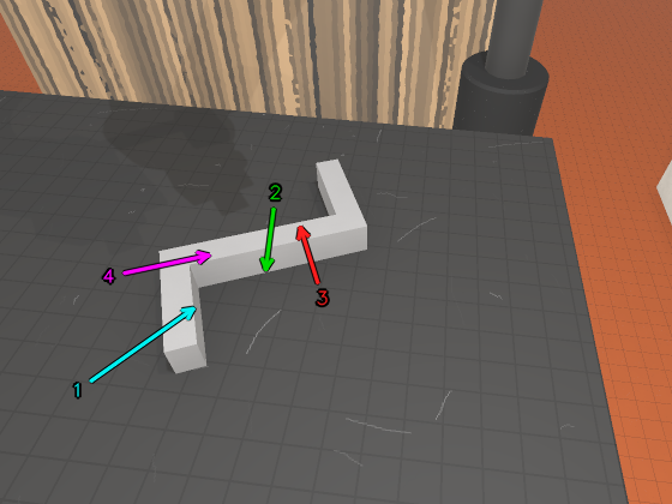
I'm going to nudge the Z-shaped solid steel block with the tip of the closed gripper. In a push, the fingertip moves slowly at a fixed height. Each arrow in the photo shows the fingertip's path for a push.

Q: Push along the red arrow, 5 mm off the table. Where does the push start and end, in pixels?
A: From (317, 282) to (300, 228)

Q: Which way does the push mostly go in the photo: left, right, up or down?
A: up

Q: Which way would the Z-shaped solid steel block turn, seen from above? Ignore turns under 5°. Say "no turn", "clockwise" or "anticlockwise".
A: anticlockwise
